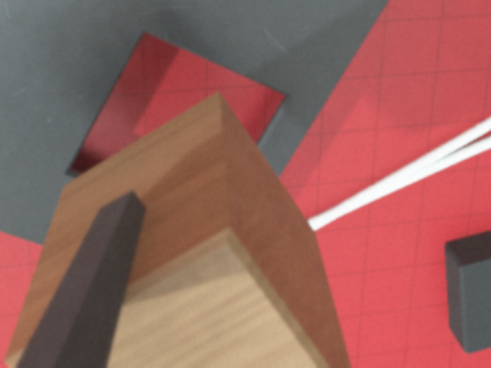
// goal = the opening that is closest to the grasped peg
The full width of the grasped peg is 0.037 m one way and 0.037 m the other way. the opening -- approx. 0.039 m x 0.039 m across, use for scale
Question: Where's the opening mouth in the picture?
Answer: (180, 134)
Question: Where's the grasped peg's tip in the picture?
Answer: (191, 206)
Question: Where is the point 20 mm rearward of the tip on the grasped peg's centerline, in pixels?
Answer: (190, 258)
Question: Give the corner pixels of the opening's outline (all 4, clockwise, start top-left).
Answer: (145, 33), (288, 98), (210, 225), (69, 172)
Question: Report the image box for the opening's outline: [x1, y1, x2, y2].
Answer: [69, 33, 288, 225]
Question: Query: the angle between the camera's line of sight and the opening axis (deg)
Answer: 29
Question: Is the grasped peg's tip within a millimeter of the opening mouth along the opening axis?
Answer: No
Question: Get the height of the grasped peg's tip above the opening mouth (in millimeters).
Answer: 30
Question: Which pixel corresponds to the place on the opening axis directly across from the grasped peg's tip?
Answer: (199, 204)
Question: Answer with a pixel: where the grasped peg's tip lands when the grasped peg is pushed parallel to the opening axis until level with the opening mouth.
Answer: (172, 136)
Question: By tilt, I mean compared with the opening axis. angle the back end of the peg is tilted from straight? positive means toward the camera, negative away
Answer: +7°
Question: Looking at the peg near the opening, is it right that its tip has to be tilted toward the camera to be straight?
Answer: Yes
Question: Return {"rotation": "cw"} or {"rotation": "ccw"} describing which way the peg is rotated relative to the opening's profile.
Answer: {"rotation": "cw"}
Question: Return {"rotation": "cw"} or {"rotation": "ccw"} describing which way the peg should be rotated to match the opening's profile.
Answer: {"rotation": "ccw"}
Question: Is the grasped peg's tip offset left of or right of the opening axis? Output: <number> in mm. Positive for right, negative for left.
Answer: -2
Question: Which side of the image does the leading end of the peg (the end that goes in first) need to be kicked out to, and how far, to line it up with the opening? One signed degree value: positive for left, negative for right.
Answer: 7°
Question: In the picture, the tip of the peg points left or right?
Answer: right
